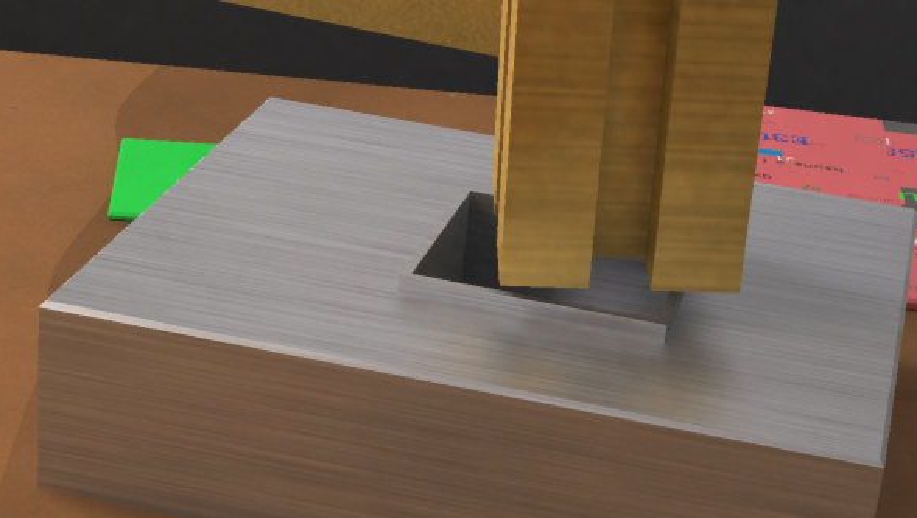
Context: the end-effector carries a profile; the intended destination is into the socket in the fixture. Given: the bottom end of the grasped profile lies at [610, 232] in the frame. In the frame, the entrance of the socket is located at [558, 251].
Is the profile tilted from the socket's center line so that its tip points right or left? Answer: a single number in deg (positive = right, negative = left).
2

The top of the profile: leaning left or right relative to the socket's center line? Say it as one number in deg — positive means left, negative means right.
2

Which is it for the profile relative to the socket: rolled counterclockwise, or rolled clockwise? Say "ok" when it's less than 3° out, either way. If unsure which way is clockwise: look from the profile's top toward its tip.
counterclockwise

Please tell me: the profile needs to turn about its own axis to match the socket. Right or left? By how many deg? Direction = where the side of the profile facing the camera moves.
15° left

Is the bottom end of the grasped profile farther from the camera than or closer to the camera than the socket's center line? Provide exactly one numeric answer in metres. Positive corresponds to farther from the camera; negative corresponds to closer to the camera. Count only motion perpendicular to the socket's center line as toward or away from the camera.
-0.002

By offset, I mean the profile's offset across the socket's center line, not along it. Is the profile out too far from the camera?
No

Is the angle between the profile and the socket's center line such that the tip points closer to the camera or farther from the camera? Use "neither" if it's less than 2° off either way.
farther

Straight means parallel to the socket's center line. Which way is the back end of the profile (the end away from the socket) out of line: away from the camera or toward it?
Toward it

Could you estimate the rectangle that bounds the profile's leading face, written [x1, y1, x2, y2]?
[492, 177, 739, 293]

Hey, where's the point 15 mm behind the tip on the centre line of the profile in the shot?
[620, 128]

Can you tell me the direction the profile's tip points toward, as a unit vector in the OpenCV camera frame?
[-0.07, 0.85, 0.52]

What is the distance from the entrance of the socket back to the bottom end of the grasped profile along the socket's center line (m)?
0.004

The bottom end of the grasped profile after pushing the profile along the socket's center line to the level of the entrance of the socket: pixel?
[606, 263]

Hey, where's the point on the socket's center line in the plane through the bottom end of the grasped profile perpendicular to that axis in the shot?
[562, 221]
